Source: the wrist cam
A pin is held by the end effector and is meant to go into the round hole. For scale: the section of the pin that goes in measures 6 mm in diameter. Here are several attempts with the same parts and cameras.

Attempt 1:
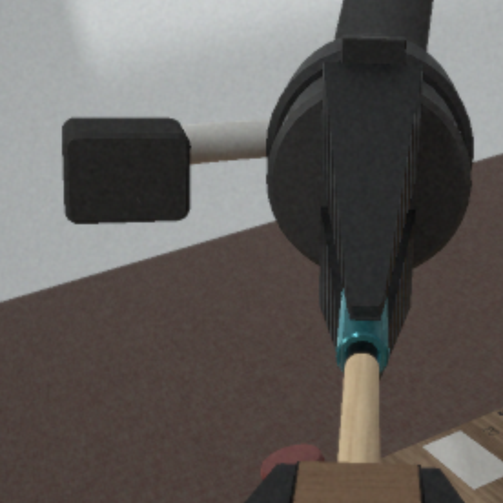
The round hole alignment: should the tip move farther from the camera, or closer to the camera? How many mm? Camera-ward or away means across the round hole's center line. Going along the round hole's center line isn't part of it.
0.0 mm
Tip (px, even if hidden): [362, 366]
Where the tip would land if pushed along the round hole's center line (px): [362, 357]
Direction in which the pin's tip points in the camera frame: [0.00, -0.31, 0.95]

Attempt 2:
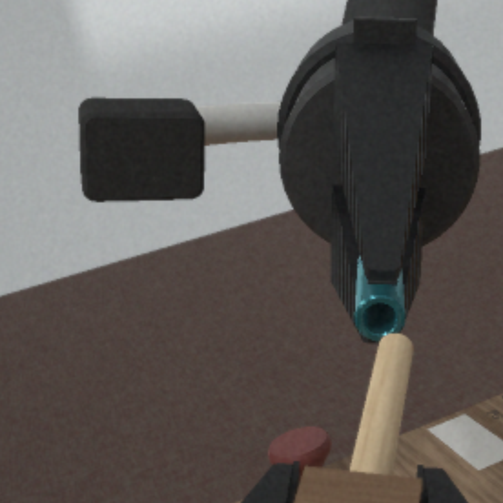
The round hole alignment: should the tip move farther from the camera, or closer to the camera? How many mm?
Farther, 0.3 mm
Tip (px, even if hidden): [396, 345]
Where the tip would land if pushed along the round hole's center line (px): [395, 317]
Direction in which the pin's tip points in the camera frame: [0.13, -0.42, 0.90]

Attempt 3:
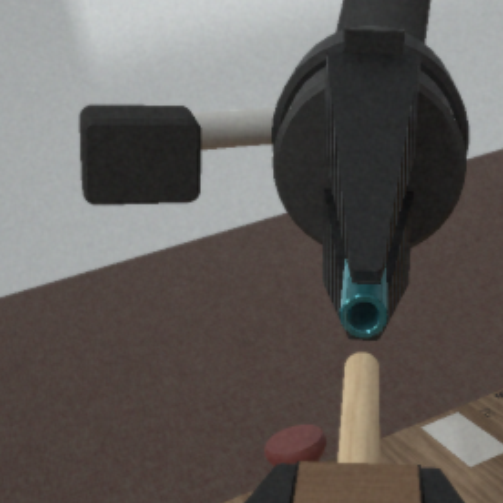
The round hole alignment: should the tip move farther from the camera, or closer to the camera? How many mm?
0.0 mm
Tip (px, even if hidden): [362, 365]
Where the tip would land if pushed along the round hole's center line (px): [363, 317]
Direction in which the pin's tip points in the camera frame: [0.00, -0.32, 0.95]

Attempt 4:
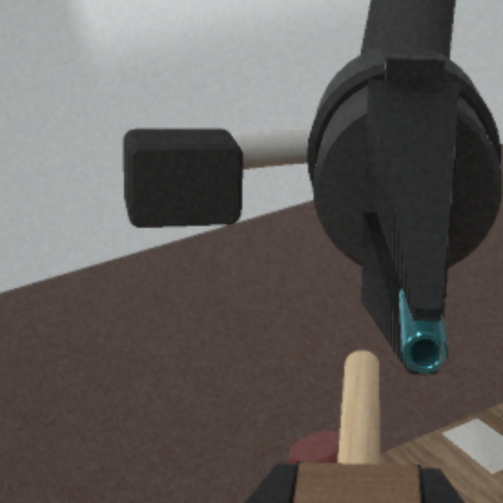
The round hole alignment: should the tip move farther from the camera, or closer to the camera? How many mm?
Farther, 10.9 mm
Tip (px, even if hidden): [362, 363]
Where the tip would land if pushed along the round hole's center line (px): [364, 307]
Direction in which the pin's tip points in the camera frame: [0.00, -0.33, 0.95]

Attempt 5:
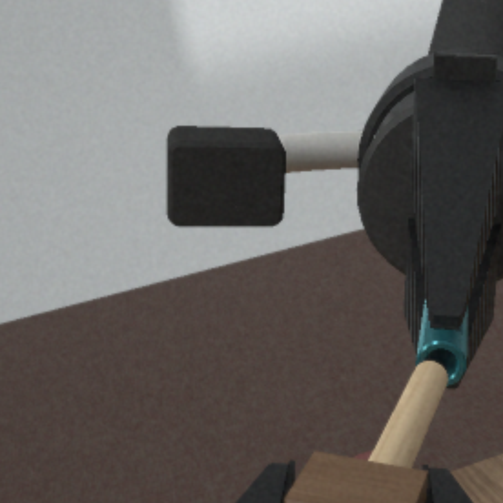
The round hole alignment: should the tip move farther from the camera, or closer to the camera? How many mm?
Farther, 3.2 mm
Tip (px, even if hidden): [431, 374]
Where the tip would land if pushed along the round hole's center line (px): [434, 348]
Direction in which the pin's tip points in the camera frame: [0.26, -0.28, 0.93]
